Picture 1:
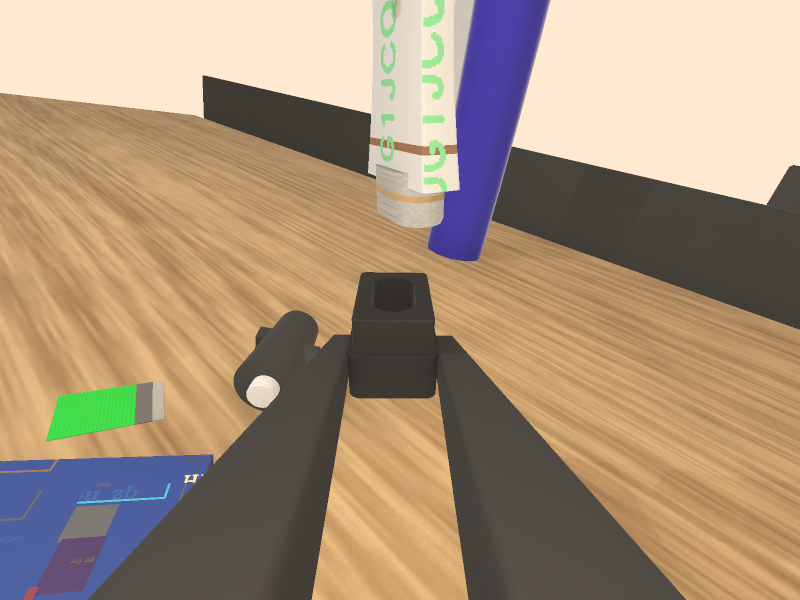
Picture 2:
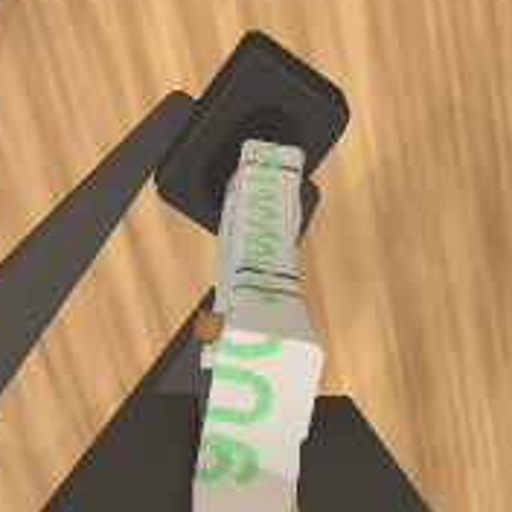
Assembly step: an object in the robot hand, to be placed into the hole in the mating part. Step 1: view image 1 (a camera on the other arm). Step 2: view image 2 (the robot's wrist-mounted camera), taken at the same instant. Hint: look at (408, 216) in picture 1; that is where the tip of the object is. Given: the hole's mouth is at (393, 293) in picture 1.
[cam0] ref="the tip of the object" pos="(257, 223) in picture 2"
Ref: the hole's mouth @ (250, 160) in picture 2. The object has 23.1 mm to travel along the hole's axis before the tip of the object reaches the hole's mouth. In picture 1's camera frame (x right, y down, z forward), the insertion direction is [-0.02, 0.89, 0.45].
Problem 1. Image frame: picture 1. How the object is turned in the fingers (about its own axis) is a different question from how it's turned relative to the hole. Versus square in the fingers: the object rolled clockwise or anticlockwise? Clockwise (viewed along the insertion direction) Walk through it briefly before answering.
Across its leading end, its midline runs from (388, 219) to (428, 213)
Square in the fingers, that would run from (390, 220) to (426, 213)
So it's rolled about 9° clockwise
Answer: Clockwise

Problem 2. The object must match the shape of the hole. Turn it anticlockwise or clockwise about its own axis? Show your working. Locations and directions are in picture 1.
Across its leading end, its midline runs from (388, 219) to (428, 213)
Matched to the hole, that would run from (386, 216) to (431, 216)
So it's rolled about 26° anticlockwise
Answer: Clockwise

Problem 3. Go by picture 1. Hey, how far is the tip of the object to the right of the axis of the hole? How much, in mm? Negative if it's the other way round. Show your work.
Leading end at (408, 216), hole at (393, 293)
Gap along the axis ≈ 23.1 mm
Pushed straight in, it lands at (406, 298)
Its miss has a component of 12.8 px to the right
Scale that way ≈ 3.53 px/mm
Offset = 12.8 / 3.53 = 3.6 mm
Answer: +3.6

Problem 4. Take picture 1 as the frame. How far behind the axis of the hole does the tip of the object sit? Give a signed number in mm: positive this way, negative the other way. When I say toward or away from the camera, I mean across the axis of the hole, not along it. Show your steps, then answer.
Picture 1: leading end at (408, 216), hole at (393, 293)
Picture 2: leading end at (257, 223), hole at (250, 160)
Let g be the gap along the axis, d the offset away from picture 1's camera, and s the offset to the right in picture 1
s ≈ 3.6 mm
In picture 1 it looks 19.5 mm out along the axis: 0.9 g + 0.44 d - 0.01 s = 19.5
In picture 2 it looks 10.3 mm out along the axis: 0.26 g - 0.78 d + 0.57 s = 10.3
Solving: g = 23.1 mm, d = -2.9 mm
Answer: -2.9

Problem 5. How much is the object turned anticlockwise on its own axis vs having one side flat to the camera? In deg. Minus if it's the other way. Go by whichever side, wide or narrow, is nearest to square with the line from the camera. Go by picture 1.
+27

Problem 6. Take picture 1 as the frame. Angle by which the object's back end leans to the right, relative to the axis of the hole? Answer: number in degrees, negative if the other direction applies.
-1

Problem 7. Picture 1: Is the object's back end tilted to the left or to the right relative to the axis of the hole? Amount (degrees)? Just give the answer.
Left, 1 deg
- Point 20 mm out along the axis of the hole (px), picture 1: (394, 225)
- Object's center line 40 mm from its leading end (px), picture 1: (409, 25)
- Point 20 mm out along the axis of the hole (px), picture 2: (250, 192)
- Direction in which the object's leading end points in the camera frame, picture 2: [0.03, -0.34, 0.94]
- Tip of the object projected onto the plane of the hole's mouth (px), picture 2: (257, 184)
